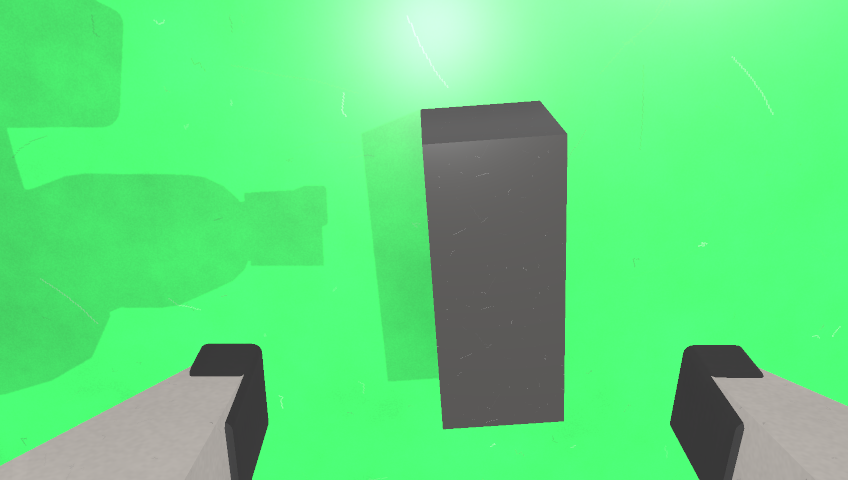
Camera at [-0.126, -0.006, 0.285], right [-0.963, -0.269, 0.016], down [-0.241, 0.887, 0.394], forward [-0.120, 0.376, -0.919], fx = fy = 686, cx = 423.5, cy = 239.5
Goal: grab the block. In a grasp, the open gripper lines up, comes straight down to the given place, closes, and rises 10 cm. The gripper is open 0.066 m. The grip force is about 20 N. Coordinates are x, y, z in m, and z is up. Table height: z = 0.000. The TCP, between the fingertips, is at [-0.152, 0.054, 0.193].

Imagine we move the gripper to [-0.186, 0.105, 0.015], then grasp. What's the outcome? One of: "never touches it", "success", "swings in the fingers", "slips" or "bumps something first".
success

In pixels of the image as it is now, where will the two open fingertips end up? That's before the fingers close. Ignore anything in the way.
[402, 254] and [554, 254]

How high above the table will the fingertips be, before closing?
0.015 m

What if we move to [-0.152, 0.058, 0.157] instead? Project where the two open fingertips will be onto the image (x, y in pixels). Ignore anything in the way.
[296, 299] and [610, 300]

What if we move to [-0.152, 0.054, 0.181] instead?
[279, 346] and [652, 347]

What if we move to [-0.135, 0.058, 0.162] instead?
[207, 292] and [535, 294]
